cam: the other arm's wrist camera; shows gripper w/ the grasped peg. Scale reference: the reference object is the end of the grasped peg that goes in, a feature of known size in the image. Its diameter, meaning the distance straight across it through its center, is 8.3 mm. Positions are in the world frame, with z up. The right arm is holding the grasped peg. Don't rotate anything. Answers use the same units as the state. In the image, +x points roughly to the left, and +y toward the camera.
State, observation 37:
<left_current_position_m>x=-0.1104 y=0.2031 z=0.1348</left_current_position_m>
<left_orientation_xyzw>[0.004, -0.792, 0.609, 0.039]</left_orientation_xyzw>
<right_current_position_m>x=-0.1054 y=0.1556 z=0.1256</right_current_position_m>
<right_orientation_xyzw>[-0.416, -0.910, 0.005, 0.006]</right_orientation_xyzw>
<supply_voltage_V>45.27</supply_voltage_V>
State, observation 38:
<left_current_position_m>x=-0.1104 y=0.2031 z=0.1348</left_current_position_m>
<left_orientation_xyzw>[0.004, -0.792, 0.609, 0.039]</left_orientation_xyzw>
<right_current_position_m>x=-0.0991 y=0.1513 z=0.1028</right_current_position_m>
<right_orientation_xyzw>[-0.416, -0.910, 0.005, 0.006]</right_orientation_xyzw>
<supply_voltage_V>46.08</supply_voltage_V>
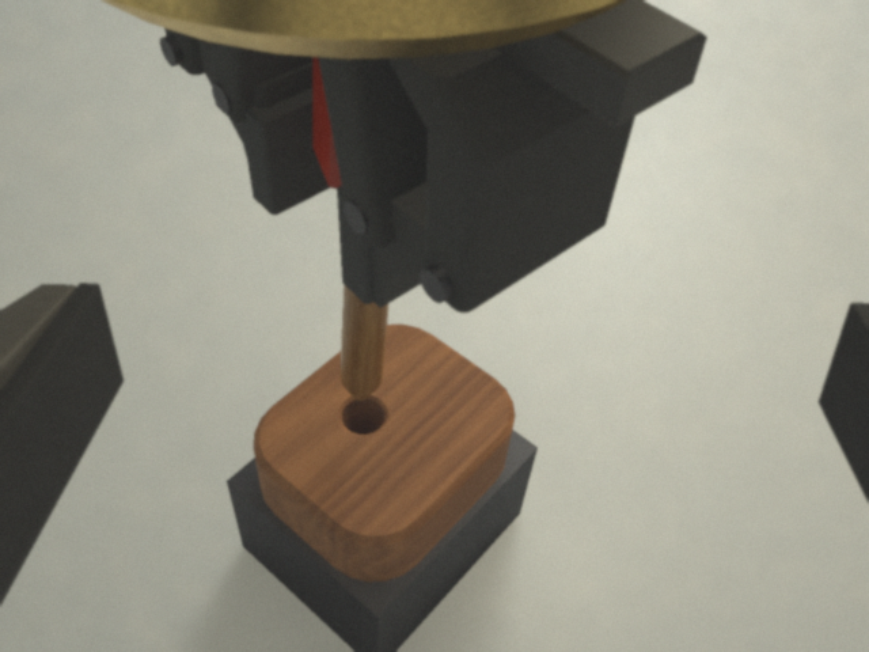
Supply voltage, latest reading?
46.08 V
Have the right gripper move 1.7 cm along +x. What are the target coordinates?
x=-0.0821 y=0.1513 z=0.1028
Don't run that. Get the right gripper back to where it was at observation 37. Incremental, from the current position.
x=-0.0063 y=0.0043 z=0.0228
